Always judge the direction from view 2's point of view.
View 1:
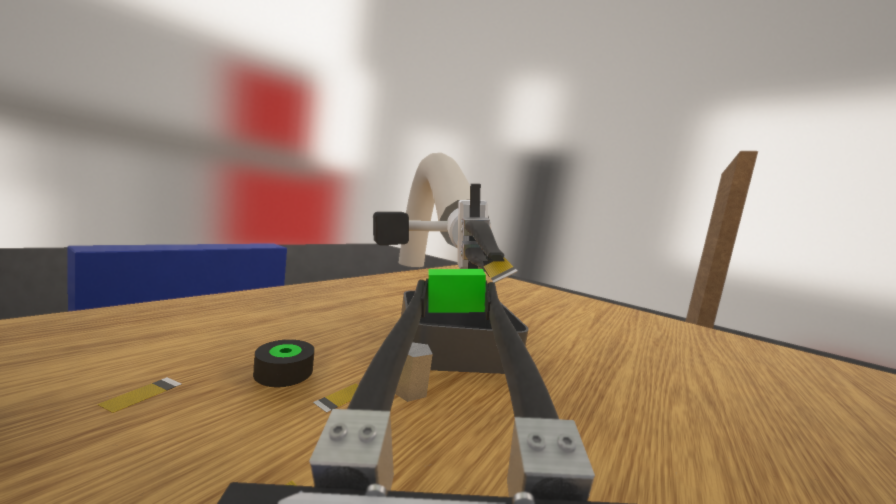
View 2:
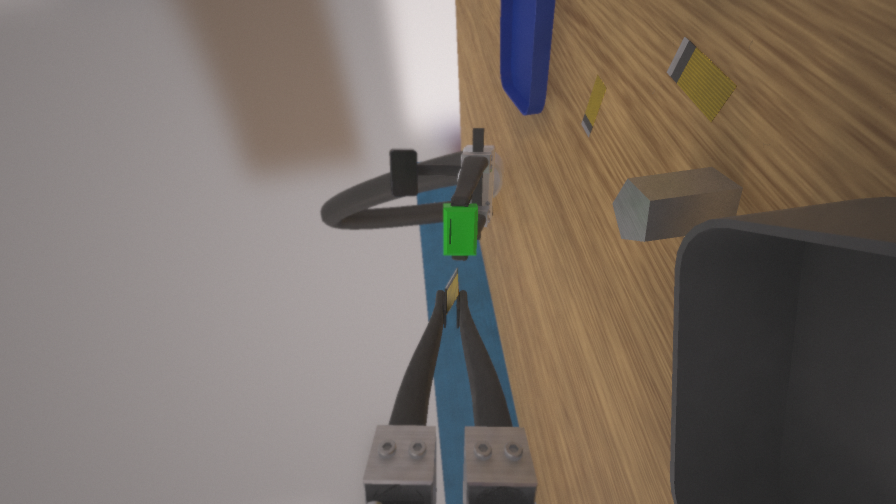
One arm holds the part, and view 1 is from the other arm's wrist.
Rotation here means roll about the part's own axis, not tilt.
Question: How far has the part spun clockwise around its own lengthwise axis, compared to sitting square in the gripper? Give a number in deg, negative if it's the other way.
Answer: 28
